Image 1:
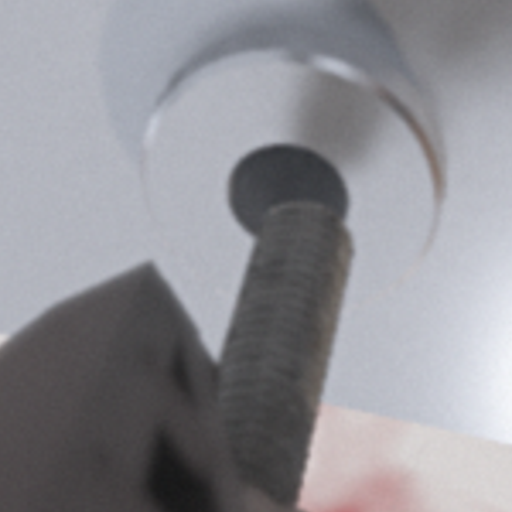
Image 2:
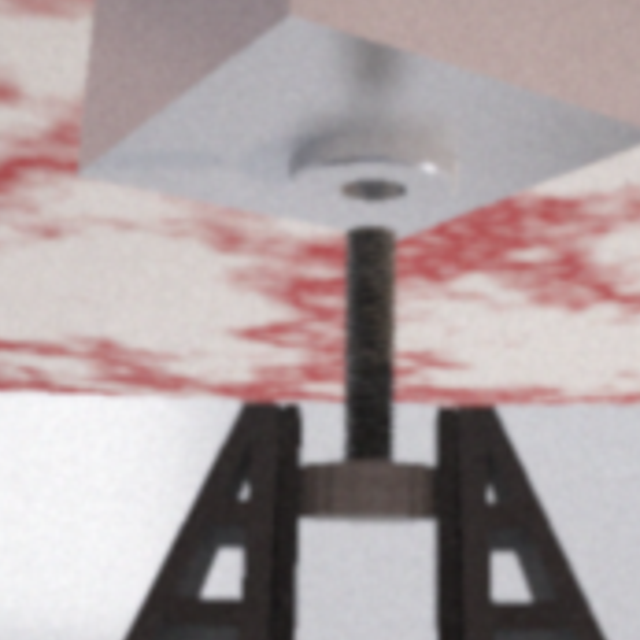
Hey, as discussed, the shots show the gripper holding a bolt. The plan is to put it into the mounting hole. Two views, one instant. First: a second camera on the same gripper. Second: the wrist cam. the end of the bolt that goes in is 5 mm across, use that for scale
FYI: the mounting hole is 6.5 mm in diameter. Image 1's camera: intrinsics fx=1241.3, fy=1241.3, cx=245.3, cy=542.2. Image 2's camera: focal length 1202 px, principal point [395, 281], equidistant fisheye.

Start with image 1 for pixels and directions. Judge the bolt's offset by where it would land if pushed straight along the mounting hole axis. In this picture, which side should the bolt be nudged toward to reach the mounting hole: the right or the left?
It should be nudged toward the left.
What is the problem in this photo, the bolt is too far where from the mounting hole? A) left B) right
B
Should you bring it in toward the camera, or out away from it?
Out away from it
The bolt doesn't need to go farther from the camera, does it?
Yes, it does.
